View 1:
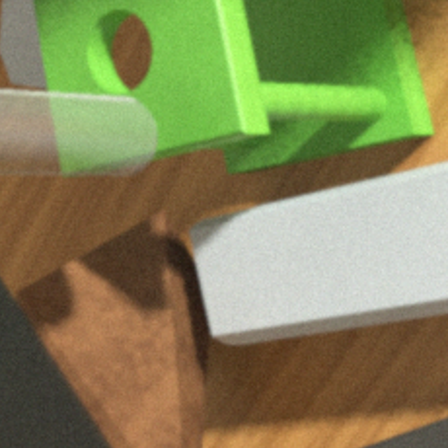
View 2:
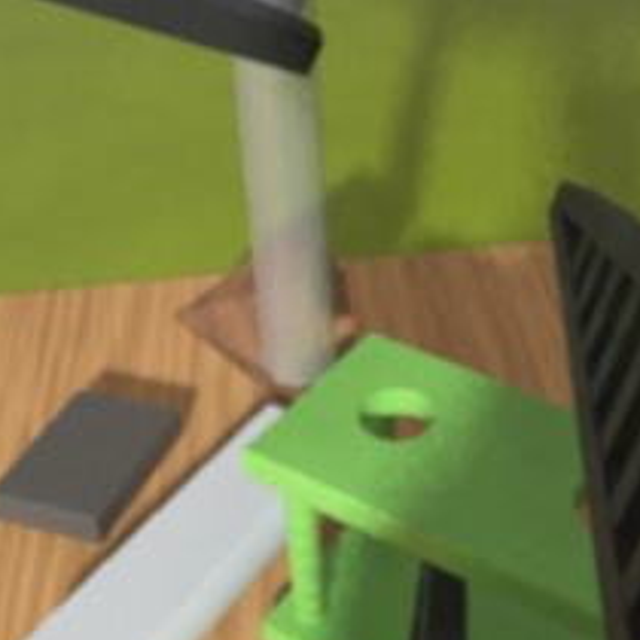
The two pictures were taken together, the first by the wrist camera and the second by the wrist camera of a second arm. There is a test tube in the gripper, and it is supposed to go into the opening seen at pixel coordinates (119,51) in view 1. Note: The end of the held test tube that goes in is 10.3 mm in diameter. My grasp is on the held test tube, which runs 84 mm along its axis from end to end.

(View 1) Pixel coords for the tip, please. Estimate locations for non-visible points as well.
(128, 136)
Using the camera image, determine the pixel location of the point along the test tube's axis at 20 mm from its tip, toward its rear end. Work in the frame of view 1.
(20, 132)
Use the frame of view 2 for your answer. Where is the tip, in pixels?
(300, 365)
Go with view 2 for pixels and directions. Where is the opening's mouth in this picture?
(397, 414)
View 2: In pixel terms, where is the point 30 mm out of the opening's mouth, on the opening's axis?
(393, 245)
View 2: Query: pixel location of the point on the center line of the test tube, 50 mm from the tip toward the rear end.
(276, 51)
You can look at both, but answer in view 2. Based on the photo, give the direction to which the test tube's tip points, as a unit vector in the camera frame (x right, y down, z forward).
[-0.03, 0.82, 0.56]
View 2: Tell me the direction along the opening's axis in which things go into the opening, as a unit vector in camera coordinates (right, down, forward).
[-0.02, 0.84, 0.54]
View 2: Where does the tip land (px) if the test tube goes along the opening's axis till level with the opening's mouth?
(303, 405)
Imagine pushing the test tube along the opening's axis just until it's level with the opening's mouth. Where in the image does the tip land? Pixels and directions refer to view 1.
(168, 136)
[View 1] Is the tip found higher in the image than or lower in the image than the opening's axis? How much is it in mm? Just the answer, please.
lower, 11.4 mm
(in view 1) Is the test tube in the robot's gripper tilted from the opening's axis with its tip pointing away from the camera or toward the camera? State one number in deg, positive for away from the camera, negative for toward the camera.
1
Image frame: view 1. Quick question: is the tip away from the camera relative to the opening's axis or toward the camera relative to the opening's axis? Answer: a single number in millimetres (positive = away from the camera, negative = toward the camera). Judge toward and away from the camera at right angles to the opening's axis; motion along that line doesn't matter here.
-8.5
